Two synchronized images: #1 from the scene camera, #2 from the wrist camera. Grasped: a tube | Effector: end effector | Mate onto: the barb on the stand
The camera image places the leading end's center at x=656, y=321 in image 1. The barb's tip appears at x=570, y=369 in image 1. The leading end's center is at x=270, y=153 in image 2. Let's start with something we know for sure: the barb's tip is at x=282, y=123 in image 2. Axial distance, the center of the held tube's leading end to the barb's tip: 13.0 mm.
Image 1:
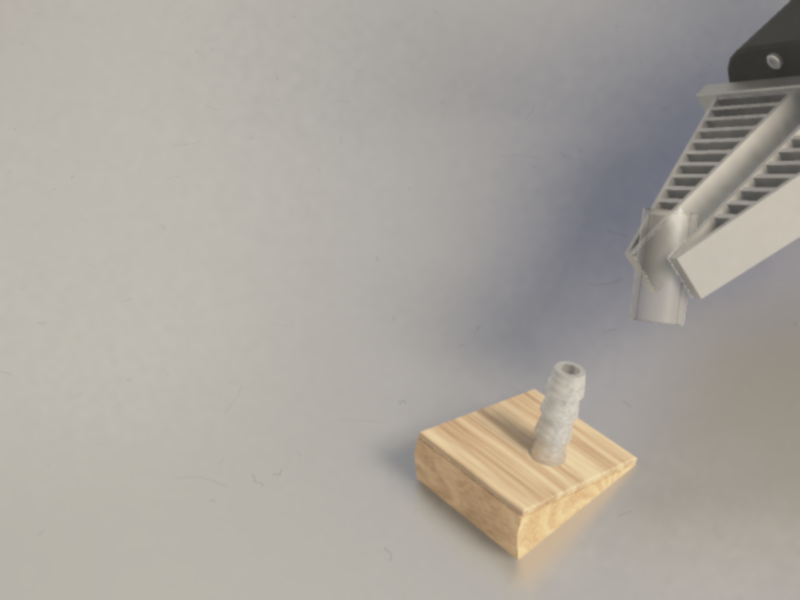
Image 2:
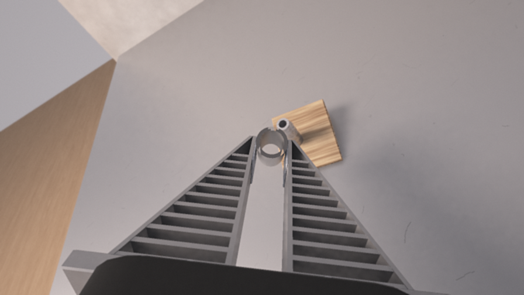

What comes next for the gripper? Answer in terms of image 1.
Tilt the tube's tail end 9° right and 24° closer to the camera, pivoting on its leading end. Shift the tube 18 mm left and 15 mm closer to the camera. Then guide it straight on.

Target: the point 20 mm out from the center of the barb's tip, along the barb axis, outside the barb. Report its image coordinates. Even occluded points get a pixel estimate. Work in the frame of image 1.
x=588, y=304

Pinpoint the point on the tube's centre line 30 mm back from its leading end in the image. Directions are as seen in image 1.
x=670, y=211

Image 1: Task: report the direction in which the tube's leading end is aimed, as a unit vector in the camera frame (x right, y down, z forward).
[-0.12, 0.99, 0.05]

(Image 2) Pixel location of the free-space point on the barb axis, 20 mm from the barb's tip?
x=270, y=109

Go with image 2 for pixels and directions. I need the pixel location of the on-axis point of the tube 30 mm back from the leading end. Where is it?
x=271, y=142

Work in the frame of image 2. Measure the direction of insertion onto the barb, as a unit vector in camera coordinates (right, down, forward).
[0.40, 0.34, 0.85]

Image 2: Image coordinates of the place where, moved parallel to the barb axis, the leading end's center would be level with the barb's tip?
x=278, y=160

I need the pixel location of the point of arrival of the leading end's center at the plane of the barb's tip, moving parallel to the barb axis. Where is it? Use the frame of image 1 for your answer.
x=643, y=362
